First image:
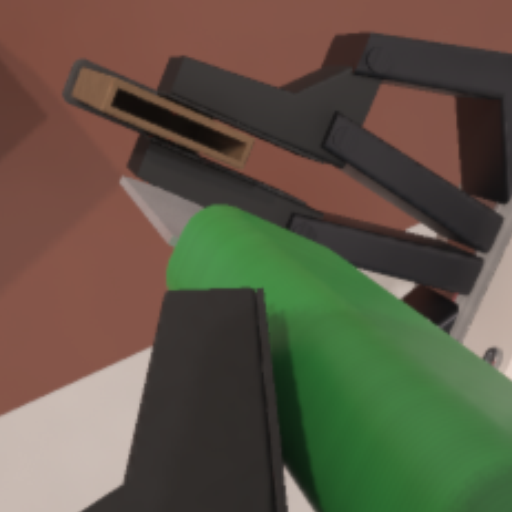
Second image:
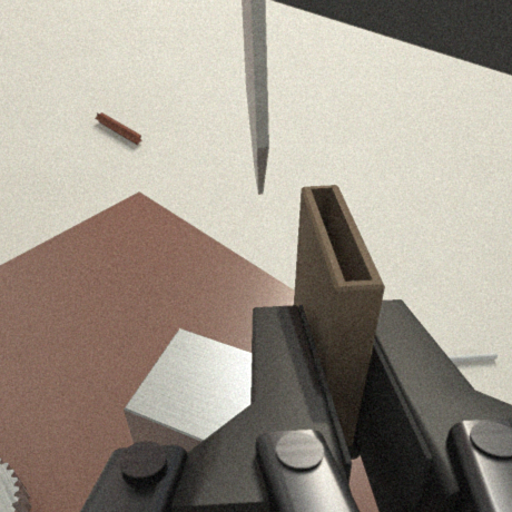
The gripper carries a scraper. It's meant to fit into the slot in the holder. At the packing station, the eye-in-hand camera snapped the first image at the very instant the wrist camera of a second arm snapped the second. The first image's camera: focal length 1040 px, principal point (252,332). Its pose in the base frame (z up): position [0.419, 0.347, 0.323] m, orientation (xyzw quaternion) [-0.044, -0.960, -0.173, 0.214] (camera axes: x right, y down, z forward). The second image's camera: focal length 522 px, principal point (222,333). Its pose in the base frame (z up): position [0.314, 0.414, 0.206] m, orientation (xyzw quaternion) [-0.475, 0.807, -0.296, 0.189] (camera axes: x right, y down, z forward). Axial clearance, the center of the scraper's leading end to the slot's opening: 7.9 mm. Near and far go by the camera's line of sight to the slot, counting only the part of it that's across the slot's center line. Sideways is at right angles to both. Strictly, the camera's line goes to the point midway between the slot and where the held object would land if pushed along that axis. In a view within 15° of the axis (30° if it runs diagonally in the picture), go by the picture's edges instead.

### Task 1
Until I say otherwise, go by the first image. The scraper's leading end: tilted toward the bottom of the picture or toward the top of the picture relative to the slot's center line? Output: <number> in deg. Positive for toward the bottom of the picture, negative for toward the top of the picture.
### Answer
-3
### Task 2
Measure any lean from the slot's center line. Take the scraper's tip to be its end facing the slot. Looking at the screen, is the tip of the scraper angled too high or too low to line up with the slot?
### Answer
Too high
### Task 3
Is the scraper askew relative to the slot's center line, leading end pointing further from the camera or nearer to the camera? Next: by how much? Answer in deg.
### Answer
3° further
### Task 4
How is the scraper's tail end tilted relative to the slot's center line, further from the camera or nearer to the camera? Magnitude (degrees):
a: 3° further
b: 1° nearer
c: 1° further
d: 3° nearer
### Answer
d
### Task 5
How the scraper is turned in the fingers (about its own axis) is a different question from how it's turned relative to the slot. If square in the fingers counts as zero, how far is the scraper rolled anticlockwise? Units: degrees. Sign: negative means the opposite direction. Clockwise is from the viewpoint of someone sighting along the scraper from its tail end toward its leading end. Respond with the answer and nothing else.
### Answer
-27
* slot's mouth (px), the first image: (180,125)
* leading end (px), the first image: (176,197)
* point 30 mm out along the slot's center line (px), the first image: (235,148)
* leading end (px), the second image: (258,182)
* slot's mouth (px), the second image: (337,228)
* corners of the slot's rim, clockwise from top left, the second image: (310,188), (331,187), (372,280), (344,281)
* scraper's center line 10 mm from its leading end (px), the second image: (255,94)
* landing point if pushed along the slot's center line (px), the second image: (258,239)
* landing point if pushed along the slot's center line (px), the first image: (164,189)
